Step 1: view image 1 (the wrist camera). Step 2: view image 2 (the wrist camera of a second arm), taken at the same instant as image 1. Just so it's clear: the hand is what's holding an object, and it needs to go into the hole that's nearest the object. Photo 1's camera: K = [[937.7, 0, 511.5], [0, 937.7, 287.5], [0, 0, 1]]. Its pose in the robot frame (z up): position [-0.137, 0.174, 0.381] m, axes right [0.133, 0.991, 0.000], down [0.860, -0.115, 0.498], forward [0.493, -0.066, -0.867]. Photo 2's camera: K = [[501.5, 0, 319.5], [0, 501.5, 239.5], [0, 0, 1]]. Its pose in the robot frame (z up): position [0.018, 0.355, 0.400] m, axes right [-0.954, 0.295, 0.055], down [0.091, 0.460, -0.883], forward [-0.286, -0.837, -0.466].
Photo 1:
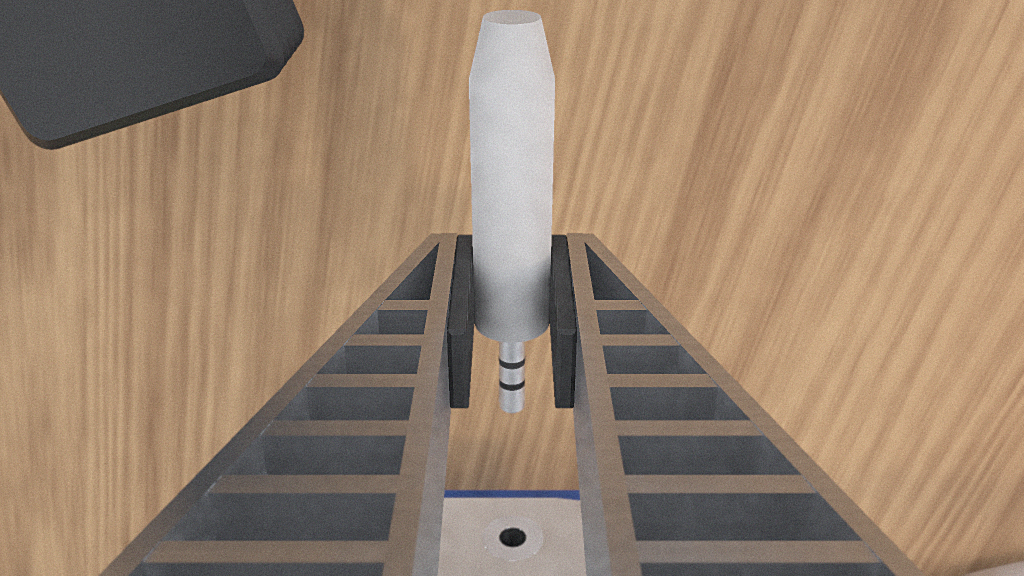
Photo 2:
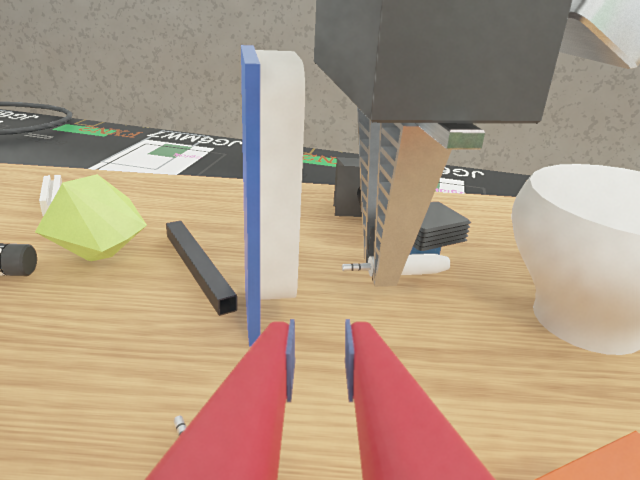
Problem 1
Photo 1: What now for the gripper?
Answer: It's lined up and straight, so push it straight in.
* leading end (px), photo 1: [512, 407]
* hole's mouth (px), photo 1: [512, 537]
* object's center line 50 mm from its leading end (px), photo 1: [512, 47]
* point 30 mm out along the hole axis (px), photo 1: [512, 373]
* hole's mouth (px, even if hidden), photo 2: [291, 269]
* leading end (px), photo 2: [342, 267]
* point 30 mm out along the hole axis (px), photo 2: [354, 267]
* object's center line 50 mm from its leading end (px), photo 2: [441, 263]
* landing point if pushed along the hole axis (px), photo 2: [291, 269]
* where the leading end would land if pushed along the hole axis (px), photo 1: [512, 536]
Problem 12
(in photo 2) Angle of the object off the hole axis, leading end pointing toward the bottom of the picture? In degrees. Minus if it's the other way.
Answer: 0.2
